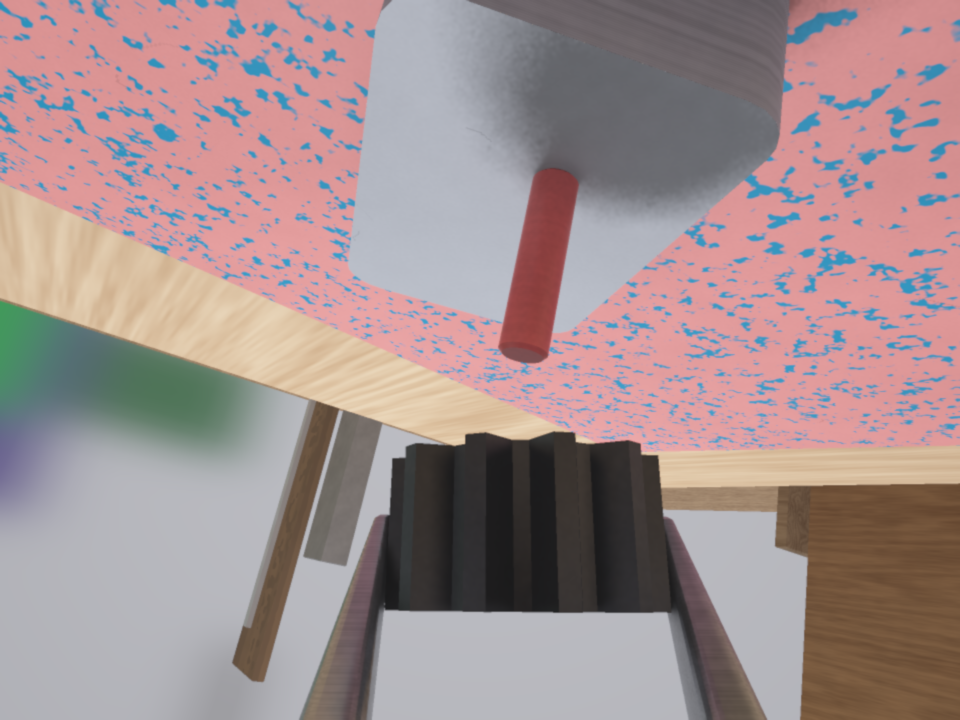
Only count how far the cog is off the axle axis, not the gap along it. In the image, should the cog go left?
Yes

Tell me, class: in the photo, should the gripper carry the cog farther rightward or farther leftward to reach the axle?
It should carry it farther leftward.

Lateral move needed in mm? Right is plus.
-3.2 mm

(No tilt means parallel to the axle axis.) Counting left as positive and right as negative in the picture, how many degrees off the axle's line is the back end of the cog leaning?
-11°

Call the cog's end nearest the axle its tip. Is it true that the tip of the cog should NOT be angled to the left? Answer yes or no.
yes

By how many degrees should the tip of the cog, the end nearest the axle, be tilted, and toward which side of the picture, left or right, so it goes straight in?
11° to the right

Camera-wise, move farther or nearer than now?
Nearer

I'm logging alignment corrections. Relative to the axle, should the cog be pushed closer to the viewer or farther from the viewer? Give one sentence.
It should be pushed closer to the viewer.

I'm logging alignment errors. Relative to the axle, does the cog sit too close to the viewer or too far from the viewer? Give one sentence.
It sits too far from the viewer.
